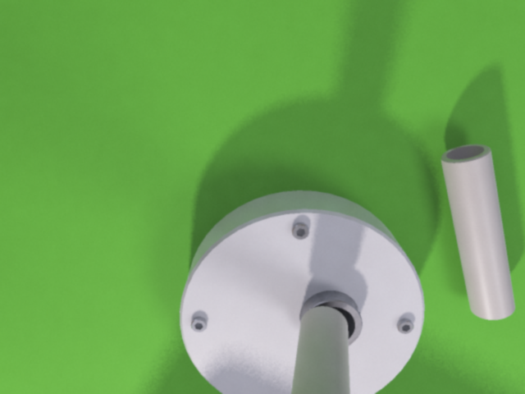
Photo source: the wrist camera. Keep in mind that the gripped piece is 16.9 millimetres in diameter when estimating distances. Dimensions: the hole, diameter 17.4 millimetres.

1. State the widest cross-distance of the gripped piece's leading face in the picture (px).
48 px
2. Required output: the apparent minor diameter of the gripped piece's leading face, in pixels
39 px
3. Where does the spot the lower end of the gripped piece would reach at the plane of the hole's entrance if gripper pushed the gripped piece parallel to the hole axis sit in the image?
(321, 317)
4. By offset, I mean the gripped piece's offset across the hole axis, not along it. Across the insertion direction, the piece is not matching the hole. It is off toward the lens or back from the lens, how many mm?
Toward the lens, 5 mm.
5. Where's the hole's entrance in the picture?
(331, 326)
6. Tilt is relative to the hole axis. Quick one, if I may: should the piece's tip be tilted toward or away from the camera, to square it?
Toward
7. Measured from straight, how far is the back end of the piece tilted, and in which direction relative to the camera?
3°, toward the camera
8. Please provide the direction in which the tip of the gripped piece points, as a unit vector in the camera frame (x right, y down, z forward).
[0.16, -0.33, 0.93]
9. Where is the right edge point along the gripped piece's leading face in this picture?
(347, 323)
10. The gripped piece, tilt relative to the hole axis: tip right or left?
right
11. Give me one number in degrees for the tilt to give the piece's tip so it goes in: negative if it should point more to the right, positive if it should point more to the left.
+9°
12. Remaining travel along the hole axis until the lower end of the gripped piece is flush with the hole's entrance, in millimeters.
5 mm
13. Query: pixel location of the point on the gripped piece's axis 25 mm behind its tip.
(321, 376)
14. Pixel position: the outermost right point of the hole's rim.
(354, 321)
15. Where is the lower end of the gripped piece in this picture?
(323, 326)
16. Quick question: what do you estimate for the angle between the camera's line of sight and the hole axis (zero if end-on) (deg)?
38°
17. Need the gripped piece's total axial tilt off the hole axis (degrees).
10°
